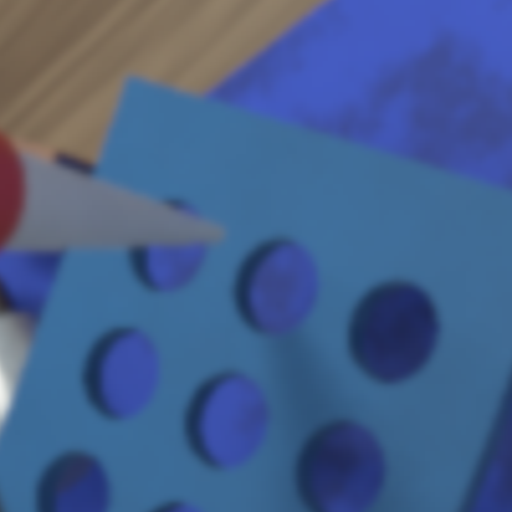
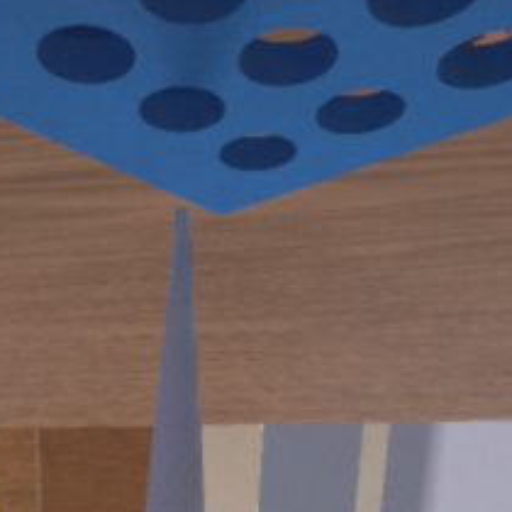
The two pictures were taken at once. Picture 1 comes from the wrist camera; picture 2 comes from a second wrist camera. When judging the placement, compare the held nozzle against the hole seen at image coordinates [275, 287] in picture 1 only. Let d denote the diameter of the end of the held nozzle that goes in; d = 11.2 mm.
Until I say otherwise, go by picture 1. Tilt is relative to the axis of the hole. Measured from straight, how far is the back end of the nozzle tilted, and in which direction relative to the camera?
5°, toward the camera
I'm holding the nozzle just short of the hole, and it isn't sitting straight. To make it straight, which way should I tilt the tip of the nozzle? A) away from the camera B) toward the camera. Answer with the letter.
B
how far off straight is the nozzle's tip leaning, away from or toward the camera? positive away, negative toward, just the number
+5°
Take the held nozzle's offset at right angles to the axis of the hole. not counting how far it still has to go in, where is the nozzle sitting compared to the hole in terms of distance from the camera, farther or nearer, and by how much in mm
farther, 4.7 mm
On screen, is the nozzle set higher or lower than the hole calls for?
higher
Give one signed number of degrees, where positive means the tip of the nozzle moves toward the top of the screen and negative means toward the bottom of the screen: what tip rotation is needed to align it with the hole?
-4
